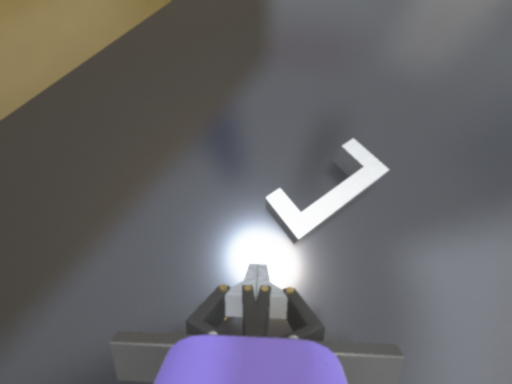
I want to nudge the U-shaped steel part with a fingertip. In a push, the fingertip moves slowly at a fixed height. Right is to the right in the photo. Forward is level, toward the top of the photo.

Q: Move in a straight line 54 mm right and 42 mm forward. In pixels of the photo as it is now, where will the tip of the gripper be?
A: (322, 217)

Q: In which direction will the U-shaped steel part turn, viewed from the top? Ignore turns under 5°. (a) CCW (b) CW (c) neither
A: a

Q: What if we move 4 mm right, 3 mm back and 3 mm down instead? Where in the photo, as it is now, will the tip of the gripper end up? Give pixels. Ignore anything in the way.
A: (263, 276)

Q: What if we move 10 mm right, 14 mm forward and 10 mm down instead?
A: (269, 254)

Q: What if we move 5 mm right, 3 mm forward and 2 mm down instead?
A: (264, 267)

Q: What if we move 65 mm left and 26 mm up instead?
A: (156, 270)
